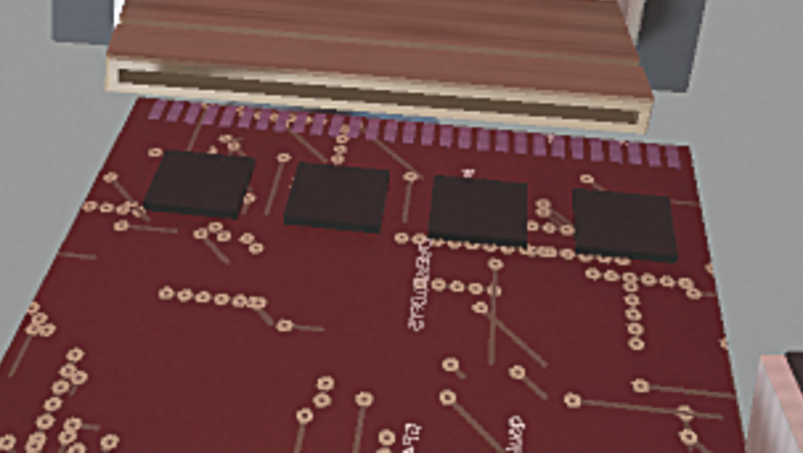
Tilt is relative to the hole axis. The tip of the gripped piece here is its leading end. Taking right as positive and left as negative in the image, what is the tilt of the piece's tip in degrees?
8°

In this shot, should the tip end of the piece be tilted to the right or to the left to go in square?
It should be tilted to the left.

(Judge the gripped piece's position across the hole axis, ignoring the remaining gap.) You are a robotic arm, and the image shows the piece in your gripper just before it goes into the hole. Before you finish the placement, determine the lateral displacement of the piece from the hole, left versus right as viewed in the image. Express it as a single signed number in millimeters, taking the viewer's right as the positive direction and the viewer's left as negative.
+3 mm

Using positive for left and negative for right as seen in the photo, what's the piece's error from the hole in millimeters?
-3 mm

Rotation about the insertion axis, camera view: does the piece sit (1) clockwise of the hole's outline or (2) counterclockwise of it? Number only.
2

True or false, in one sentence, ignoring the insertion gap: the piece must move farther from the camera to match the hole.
True, it must move farther from the camera.

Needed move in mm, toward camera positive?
-2 mm
